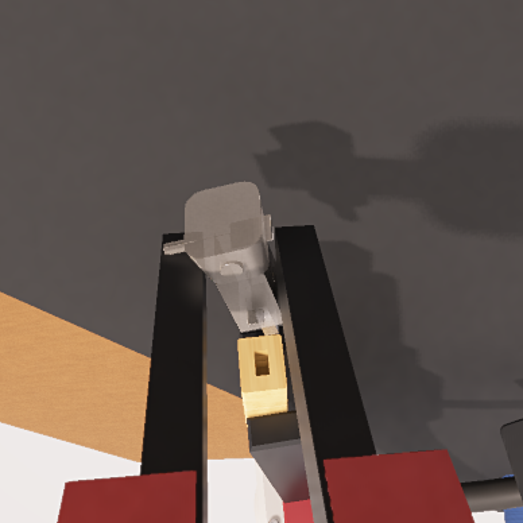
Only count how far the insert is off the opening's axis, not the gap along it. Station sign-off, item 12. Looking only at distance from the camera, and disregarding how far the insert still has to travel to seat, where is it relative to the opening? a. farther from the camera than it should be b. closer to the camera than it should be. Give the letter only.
a

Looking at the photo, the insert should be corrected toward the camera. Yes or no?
Yes

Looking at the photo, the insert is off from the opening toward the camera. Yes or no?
No

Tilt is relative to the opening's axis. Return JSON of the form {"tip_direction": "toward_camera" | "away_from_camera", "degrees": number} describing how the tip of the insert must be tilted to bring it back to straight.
{"tip_direction": "away_from_camera", "degrees": 4}

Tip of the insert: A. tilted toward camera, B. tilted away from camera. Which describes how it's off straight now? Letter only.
A

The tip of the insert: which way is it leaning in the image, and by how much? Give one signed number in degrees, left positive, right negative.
-12°

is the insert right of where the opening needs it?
yes

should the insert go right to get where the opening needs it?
no
